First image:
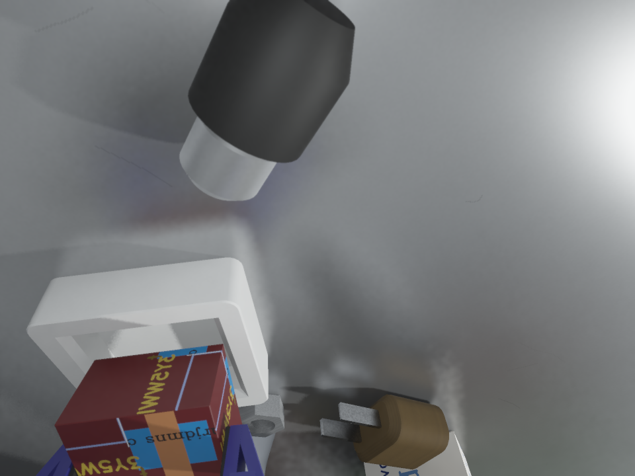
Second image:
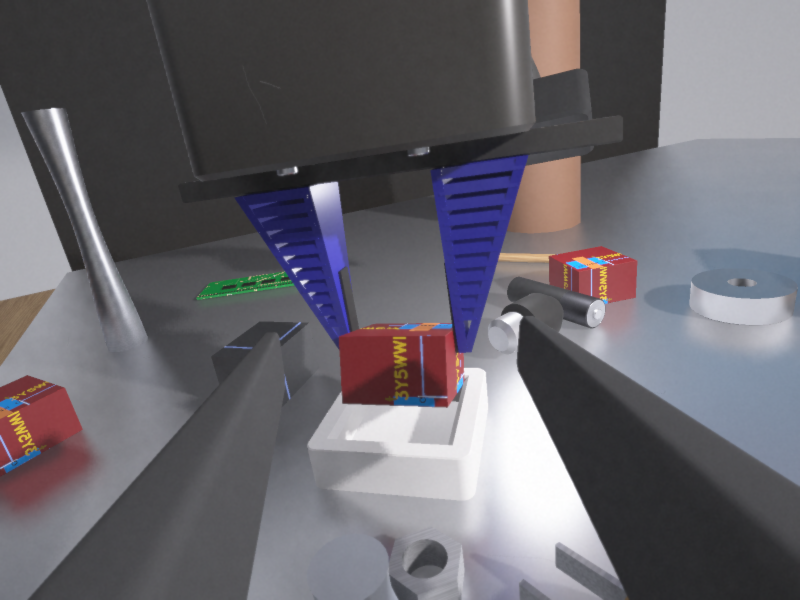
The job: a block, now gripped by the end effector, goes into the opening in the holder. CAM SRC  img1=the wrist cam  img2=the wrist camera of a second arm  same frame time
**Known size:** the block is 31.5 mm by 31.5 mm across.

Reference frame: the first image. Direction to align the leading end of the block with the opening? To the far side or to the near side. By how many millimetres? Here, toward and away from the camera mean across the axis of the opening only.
Near side, 2 mm
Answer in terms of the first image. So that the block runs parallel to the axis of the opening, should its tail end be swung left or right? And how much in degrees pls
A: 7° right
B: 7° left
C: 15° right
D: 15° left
A
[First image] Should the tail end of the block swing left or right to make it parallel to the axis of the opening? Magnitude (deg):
Right, 7°
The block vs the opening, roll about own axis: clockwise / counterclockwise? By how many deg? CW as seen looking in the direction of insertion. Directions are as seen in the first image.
0°
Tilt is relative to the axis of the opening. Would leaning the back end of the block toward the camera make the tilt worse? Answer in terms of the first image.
Yes
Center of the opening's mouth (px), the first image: (163, 370)
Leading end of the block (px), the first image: (174, 399)
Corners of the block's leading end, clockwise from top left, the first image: (94, 359), (223, 343), (245, 435), (130, 450)
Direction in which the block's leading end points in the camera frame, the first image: [-0.07, -0.39, 0.92]
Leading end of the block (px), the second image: (407, 392)
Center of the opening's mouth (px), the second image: (403, 404)
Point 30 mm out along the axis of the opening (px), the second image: (390, 321)
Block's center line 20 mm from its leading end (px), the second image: (404, 329)
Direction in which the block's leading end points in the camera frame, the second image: [0.04, 1.00, 0.06]
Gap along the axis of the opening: 7 mm
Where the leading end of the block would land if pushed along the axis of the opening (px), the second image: (410, 410)
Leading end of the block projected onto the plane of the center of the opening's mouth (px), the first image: (178, 375)
